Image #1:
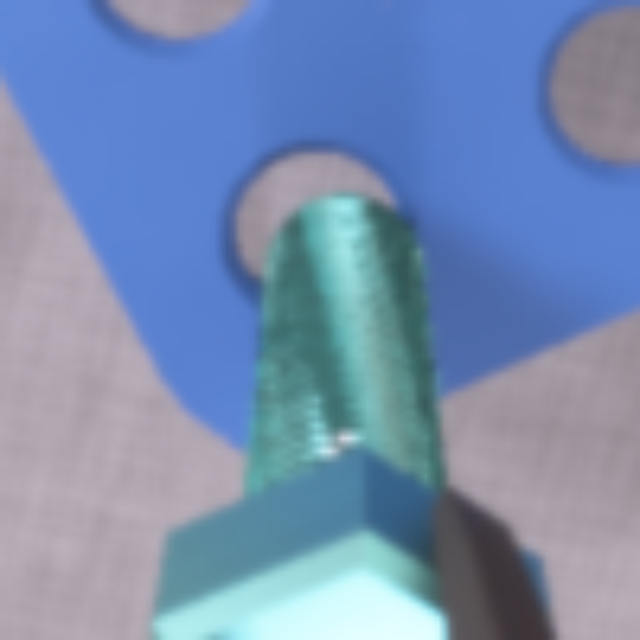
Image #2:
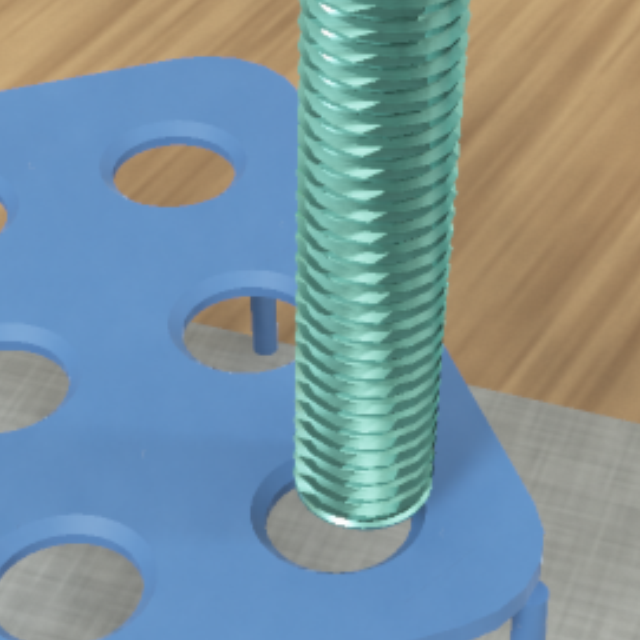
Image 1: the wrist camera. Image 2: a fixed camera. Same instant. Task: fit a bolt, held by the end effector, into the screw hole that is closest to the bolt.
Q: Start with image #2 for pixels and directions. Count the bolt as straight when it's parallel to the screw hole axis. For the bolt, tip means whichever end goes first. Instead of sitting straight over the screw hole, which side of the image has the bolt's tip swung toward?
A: Left
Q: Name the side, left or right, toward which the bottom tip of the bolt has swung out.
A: left
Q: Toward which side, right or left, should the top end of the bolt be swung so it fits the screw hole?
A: left
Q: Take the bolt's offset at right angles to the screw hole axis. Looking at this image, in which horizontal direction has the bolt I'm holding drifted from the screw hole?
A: To the right.
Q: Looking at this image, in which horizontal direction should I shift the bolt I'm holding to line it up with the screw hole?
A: To the left.
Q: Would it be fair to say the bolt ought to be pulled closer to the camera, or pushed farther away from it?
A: pulled
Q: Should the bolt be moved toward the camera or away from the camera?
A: toward the camera
